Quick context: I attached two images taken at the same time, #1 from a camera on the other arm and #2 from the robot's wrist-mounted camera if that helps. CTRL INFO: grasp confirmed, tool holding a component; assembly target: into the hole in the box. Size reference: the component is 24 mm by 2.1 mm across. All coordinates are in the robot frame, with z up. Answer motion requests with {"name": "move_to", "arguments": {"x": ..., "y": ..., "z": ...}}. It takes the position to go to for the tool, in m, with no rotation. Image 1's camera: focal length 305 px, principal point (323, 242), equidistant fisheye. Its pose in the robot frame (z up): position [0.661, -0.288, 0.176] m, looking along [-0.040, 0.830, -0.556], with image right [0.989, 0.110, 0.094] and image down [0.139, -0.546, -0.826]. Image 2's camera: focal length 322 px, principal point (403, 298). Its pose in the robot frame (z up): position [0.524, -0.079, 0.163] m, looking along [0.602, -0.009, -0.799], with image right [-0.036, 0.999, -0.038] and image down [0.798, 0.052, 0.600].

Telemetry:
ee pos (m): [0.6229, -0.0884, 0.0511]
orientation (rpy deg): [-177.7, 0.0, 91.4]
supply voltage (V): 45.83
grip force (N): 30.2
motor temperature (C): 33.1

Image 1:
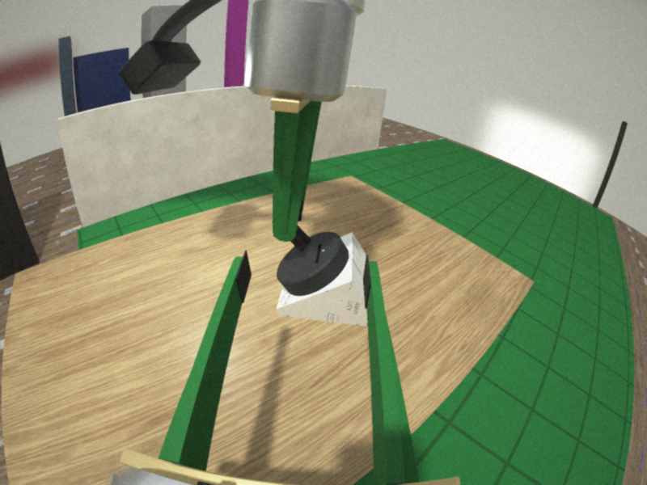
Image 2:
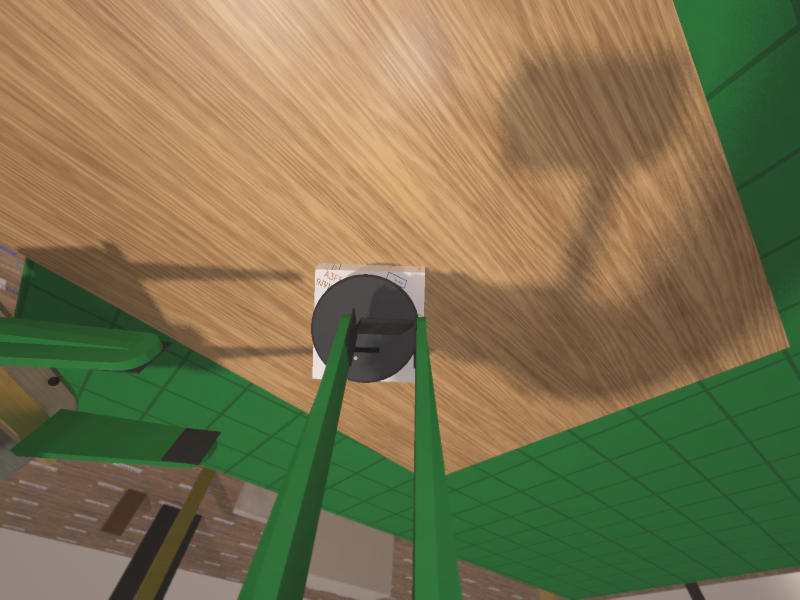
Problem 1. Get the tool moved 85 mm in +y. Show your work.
Now at [0.6229, -0.0884, 0.0511]
Move by [0.0000, 0.0850, 0.0000]
x: 0.6229 + 0.0000 = 0.6229
y: -0.0884 + 0.0850 = -0.0034
z: 0.0511 + 0.0000 = 0.0511
Answer: {"name": "move_to", "arguments": {"x": 0.6229, "y": -0.0034, "z": 0.0511}}
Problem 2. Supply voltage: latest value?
45.83 V
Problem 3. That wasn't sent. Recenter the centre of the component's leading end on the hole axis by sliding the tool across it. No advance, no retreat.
{"name": "move_to", "arguments": {"x": 0.6312, "y": -0.0995, "z": 0.0569}}
